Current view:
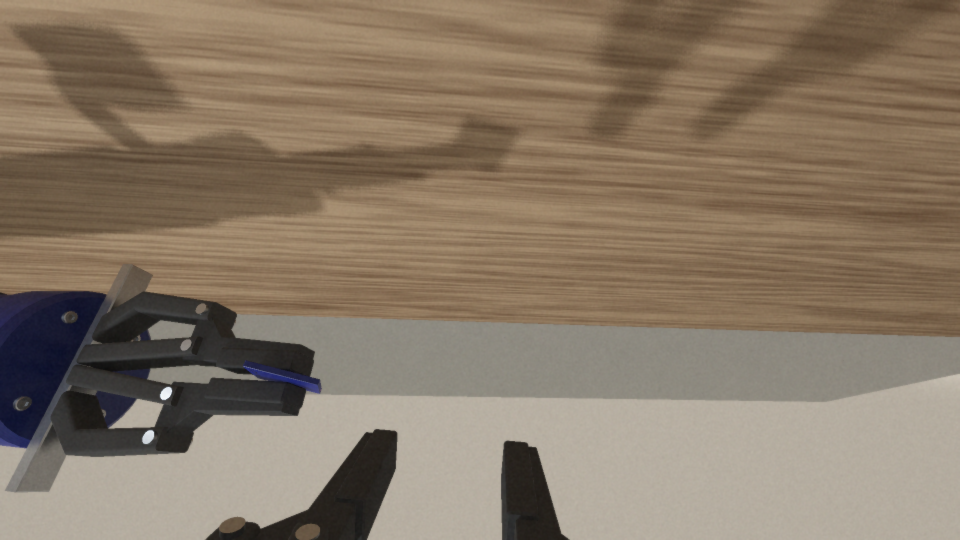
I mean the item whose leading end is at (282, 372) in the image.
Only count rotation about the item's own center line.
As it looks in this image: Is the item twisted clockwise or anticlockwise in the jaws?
Clockwise

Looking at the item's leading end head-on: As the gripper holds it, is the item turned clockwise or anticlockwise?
Clockwise
